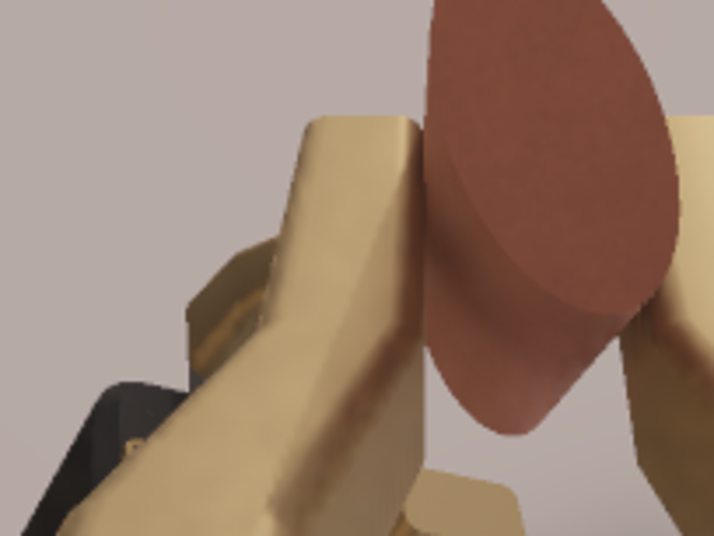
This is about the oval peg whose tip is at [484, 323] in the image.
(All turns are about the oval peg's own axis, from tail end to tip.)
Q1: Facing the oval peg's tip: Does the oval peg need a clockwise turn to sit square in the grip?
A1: No
